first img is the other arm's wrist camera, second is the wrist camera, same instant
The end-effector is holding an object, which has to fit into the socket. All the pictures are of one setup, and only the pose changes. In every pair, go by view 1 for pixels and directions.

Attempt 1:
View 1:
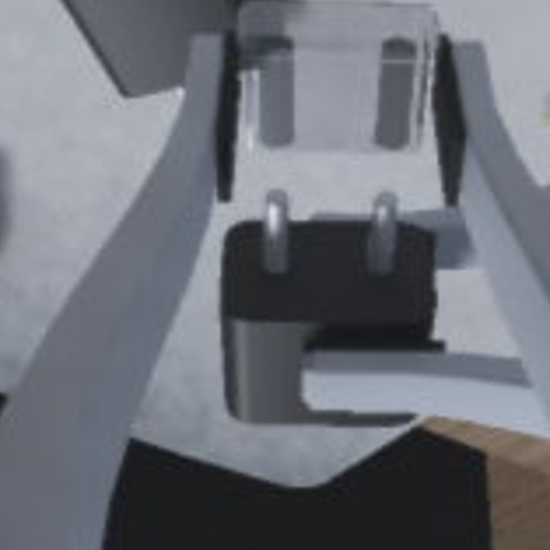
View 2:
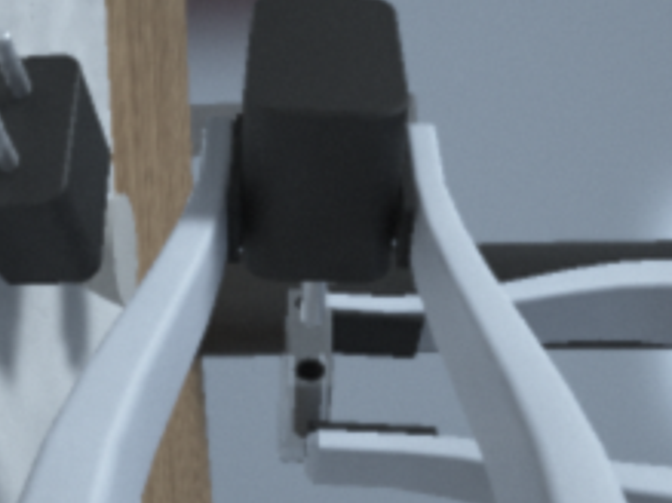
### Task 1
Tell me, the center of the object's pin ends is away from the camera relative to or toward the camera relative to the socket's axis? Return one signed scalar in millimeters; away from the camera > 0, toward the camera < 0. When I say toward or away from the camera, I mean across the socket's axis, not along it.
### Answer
0.0
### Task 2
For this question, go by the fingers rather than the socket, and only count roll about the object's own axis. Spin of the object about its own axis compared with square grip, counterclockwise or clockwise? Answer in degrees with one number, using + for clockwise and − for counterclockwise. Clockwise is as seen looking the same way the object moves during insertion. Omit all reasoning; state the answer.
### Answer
0
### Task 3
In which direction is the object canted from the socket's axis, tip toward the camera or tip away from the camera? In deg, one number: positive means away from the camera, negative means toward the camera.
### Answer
0
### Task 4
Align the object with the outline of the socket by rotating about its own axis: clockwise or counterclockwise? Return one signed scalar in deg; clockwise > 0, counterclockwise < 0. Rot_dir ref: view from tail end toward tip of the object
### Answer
0
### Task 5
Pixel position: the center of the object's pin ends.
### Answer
[331, 196]
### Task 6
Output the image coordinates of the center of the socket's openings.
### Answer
[334, 136]
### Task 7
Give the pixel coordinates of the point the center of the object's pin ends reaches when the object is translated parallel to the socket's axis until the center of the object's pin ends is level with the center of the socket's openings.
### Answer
[334, 136]

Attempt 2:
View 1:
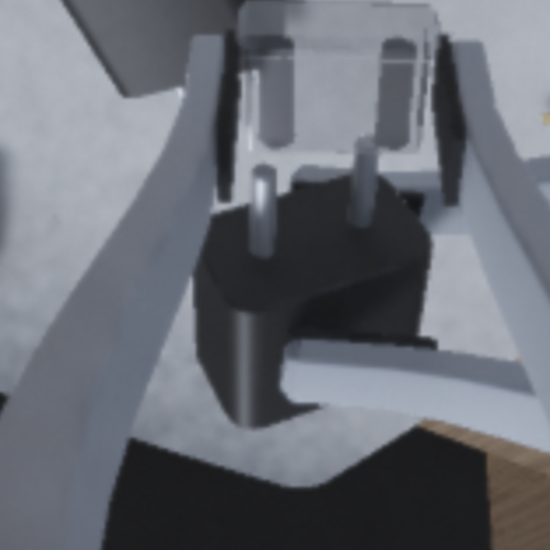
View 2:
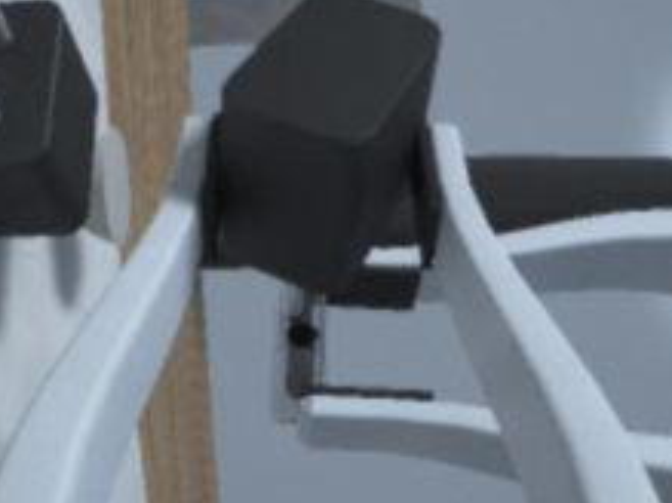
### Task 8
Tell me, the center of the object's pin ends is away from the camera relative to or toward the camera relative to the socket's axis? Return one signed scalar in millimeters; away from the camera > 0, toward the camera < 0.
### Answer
-1.9
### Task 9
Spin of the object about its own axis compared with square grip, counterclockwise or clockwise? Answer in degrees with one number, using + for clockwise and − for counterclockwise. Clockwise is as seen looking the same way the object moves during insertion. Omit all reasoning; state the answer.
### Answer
25
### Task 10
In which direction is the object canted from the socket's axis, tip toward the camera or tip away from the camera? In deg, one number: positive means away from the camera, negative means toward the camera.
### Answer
2
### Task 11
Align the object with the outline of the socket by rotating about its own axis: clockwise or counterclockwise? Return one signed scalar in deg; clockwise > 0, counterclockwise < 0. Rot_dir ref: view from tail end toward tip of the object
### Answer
-25
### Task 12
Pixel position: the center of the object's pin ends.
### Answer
[316, 155]
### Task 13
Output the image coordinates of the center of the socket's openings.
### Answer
[334, 136]
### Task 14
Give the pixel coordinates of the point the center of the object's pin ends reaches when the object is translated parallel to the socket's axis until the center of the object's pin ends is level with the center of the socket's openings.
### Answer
[317, 143]
